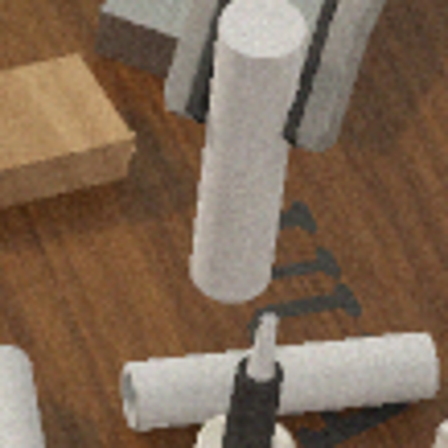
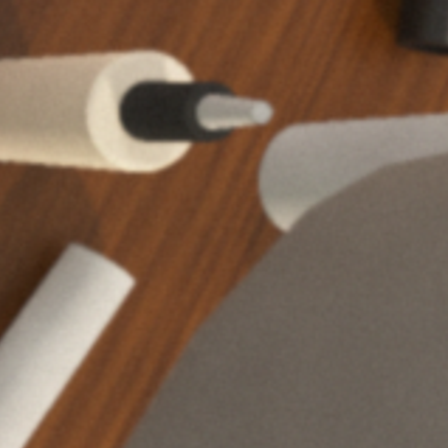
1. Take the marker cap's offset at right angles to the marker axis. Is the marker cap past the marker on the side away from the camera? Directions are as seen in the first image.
Yes
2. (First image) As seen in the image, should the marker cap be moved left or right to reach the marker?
Right
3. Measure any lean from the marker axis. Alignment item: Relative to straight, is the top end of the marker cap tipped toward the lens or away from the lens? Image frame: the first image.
The top end is tipped 7° toward the lens.
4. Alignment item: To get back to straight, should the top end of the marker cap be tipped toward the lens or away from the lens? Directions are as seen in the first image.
The top end should be tipped 7° away from the lens.
